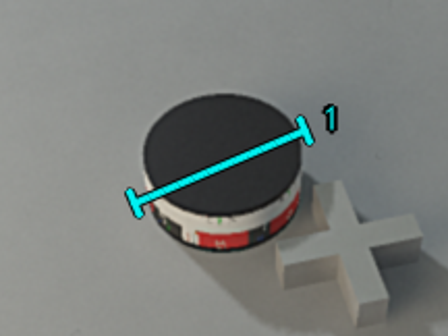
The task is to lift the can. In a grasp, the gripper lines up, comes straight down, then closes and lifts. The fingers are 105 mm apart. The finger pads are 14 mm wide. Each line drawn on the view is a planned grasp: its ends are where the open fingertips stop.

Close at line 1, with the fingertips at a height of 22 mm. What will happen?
It's held firmly, and lifts cleanly.
